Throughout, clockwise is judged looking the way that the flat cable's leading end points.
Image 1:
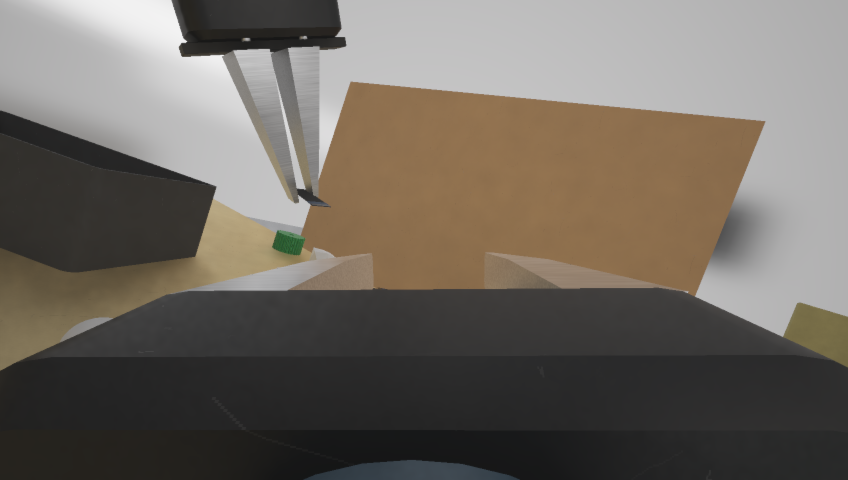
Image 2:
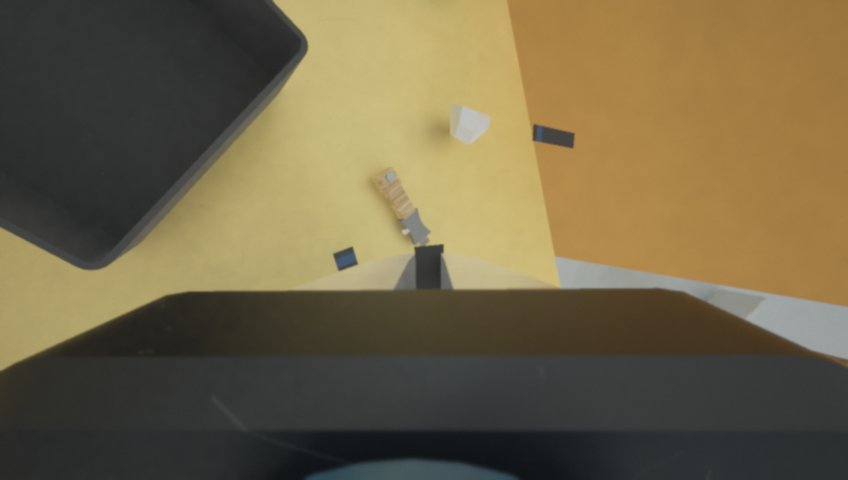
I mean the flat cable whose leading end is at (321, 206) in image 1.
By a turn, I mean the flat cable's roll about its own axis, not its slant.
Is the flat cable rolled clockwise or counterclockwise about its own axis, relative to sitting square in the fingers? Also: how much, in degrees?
Counterclockwise, 20°
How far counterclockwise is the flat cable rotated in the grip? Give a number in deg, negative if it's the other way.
20
